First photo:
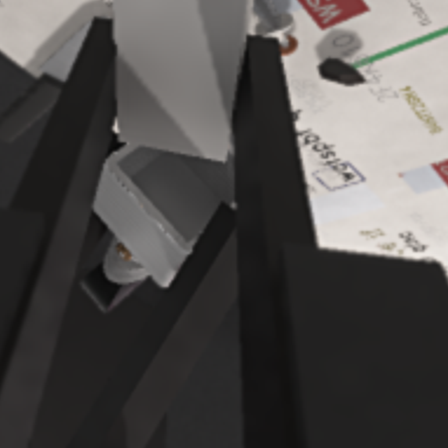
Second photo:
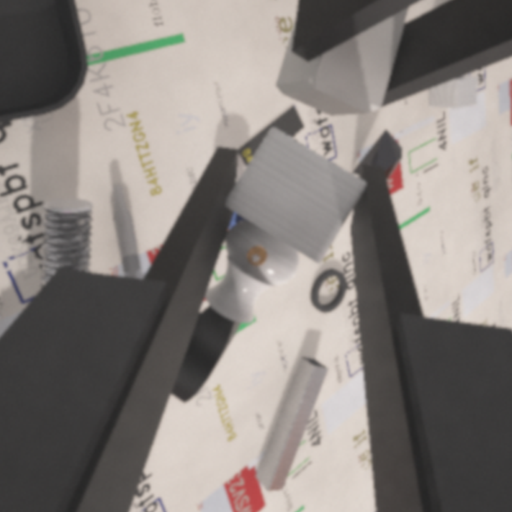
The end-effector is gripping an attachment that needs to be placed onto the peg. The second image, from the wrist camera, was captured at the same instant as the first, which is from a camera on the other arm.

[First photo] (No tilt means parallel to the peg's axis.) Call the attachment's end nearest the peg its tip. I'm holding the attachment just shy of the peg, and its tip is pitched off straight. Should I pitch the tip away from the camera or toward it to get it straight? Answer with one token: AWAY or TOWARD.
AWAY
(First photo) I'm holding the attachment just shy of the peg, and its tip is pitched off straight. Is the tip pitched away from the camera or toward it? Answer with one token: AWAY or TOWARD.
TOWARD
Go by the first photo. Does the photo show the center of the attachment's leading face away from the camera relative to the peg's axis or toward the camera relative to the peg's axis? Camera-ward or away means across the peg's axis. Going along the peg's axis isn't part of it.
toward
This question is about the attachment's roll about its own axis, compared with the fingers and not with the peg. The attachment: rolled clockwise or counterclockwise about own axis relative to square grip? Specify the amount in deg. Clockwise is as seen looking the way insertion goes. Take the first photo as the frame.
counterclockwise, 0.8°
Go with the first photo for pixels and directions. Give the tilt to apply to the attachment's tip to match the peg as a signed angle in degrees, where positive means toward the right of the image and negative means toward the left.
-12.3°
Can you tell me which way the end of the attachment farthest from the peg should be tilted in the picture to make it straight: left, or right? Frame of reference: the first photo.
Right
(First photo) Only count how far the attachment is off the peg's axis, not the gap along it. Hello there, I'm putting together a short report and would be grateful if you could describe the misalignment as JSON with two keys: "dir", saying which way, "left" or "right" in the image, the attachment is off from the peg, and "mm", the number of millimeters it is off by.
{"dir": "right", "mm": 1.9}
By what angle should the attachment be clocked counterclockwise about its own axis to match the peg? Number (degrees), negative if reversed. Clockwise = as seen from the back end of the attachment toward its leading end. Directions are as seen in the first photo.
-32.1
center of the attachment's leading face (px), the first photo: (187, 172)
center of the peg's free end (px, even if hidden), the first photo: (182, 118)
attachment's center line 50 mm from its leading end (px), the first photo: (141, 254)
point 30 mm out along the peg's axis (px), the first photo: (177, 204)
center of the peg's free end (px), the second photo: (324, 103)
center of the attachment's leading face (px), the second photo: (317, 162)
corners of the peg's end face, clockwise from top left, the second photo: (282, 94), (315, 89), (367, 113), (330, 116)
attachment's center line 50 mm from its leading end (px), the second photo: (211, 334)
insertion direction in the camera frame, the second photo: [0.29, -0.95, 0.10]
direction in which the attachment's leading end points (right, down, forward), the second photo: [0.53, -0.84, 0.11]
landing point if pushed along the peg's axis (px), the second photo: (333, 106)
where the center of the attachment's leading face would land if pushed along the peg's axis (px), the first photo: (191, 125)
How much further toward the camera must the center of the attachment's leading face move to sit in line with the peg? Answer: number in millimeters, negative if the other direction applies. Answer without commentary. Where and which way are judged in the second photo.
-0.1
